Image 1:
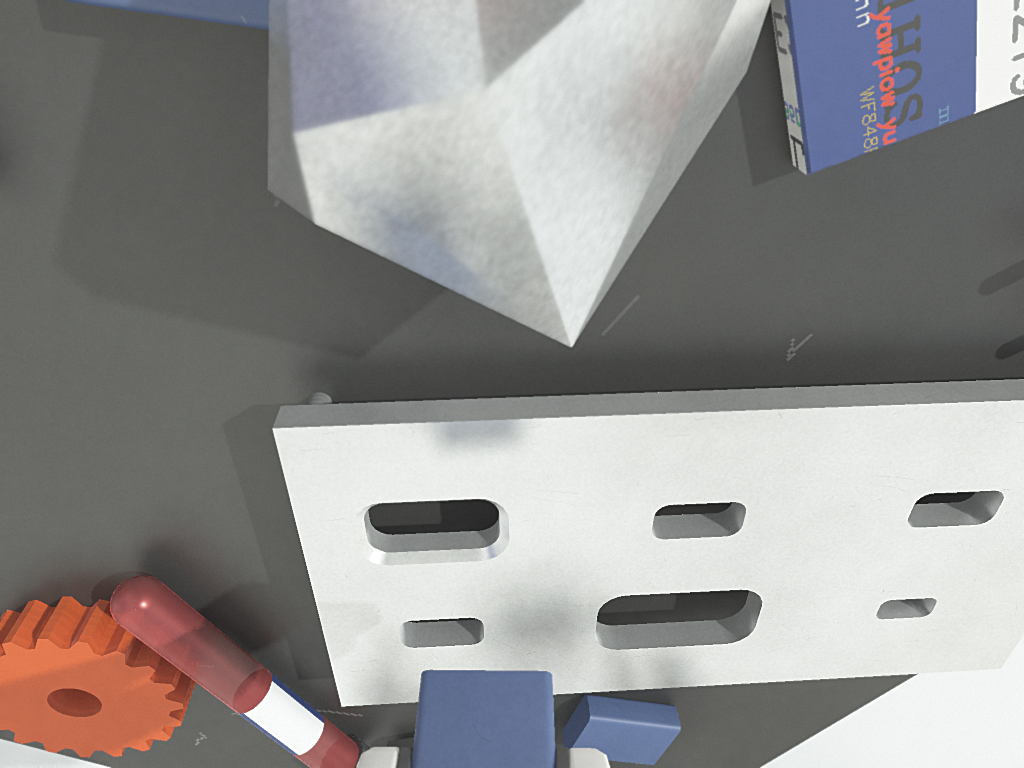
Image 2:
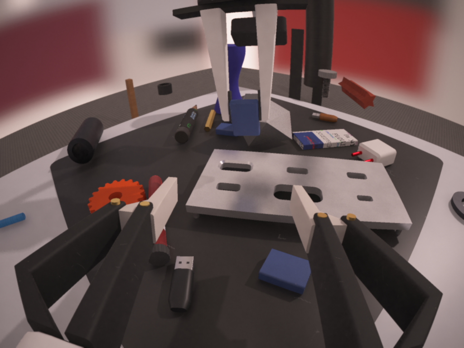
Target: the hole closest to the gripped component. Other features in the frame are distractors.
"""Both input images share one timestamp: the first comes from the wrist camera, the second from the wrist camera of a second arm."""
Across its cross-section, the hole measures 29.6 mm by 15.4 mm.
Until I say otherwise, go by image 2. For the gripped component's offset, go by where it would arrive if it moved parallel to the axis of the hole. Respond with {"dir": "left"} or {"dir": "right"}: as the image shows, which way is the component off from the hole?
{"dir": "right"}

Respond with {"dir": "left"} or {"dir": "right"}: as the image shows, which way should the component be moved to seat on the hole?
{"dir": "left"}

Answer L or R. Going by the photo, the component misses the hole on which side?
R

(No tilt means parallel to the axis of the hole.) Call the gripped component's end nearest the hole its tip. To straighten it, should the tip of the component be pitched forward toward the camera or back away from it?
The tip should be pitched forward toward the camera.

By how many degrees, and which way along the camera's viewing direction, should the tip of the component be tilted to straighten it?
8° toward the camera

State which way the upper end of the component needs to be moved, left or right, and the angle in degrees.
Right, 5 degrees

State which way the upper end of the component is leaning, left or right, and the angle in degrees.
Left, 5 degrees

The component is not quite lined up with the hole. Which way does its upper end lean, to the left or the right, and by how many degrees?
To the left, 5°

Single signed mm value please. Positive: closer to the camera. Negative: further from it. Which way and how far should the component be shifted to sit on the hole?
-3
